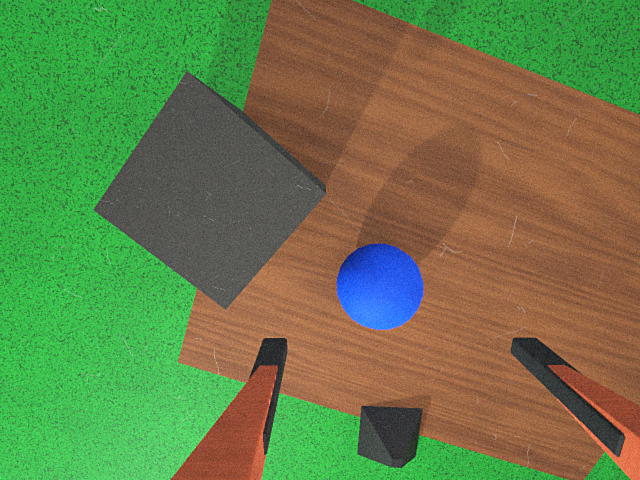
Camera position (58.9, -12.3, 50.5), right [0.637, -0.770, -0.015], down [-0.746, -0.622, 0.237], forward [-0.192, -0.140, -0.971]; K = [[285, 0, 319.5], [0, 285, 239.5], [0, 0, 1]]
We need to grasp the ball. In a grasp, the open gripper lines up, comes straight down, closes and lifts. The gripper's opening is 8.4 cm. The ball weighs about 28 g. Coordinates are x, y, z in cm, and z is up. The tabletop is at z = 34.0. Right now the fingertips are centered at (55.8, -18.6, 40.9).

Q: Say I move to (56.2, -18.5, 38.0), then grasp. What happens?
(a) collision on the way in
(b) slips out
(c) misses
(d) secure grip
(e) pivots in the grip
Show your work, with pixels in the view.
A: Open fingertips: (298, 303) and (476, 302)
Their height above the table: 4.0 cm
Way in: clear.
The fingers overlap it by 0.5 cm from their tips.
They meet a corner or a slope.
That's too steep for friction to hold.
Answer: b
